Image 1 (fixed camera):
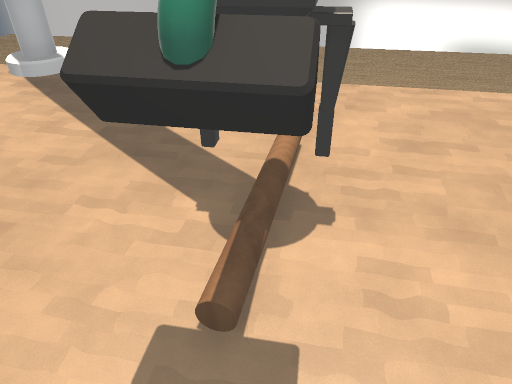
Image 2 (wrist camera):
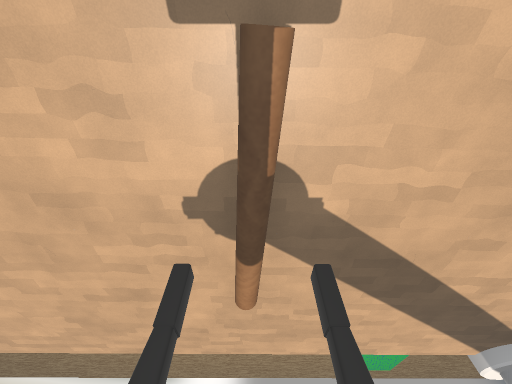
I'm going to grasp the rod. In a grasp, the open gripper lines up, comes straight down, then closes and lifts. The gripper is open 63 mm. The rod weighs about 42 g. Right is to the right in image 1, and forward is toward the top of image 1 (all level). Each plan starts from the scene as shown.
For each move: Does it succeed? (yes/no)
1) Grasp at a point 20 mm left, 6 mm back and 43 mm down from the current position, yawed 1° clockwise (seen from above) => yes
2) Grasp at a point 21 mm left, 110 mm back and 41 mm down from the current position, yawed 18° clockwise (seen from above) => no
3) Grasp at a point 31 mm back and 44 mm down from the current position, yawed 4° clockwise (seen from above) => yes
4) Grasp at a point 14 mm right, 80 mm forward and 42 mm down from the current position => yes
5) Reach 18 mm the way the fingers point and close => no
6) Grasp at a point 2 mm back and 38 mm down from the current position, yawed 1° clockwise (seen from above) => yes
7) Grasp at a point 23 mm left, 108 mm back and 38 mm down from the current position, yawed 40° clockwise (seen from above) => no
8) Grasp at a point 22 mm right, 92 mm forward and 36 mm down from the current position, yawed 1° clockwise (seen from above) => yes
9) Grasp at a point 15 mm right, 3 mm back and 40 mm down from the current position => yes
